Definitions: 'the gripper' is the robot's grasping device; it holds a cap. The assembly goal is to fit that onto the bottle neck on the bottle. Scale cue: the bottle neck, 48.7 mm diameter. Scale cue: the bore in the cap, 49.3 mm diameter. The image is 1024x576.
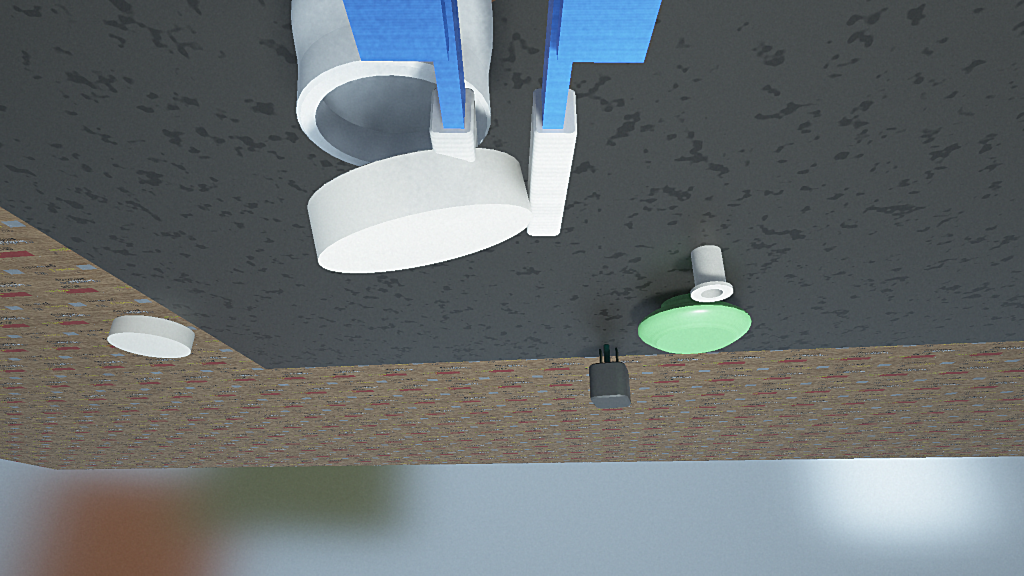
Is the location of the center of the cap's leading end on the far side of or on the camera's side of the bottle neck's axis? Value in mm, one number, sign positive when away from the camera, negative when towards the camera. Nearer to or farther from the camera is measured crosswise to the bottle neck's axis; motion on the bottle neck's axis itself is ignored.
2
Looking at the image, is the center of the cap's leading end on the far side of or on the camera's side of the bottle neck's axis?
far side
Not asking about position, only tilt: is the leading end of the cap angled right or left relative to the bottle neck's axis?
left
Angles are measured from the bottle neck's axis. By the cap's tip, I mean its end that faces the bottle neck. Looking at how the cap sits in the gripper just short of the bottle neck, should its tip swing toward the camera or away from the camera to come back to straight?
Its tip should swing 9° away from the camera.
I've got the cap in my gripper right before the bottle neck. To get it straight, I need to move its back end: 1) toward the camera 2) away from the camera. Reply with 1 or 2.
1
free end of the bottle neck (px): (396, 125)
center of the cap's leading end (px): (417, 192)
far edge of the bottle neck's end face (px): (398, 171)
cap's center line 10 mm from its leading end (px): (426, 229)
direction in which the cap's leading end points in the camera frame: [-0.24, -0.96, 0.13]
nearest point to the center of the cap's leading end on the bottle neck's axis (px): (397, 188)
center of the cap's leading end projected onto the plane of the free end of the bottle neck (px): (415, 130)
